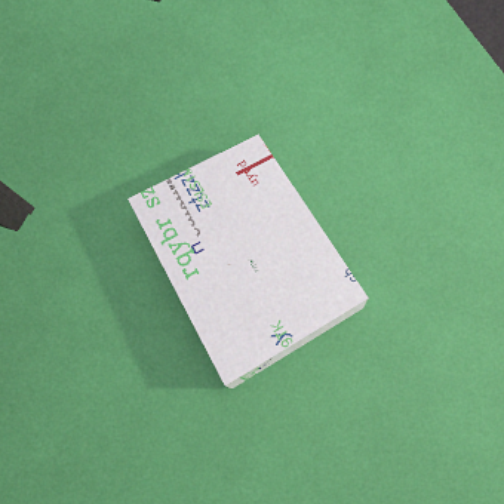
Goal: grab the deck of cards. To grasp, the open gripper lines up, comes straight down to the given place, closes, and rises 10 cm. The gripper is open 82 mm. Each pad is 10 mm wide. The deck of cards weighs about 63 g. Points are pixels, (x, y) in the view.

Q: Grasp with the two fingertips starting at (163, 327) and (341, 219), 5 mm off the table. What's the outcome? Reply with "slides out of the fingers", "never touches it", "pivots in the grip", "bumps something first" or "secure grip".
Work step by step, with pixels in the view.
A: Way in: clear.
The fingers overlap it by 11 mm from their tips.
Width at the pads: 58 mm
Once gripped, the pads press on it head-on.
Weight: about 63 g
Center of mass: (246, 254), 8 mm horizontally from the middle of where it's gripped
The pads can hold that.
Answer: secure grip
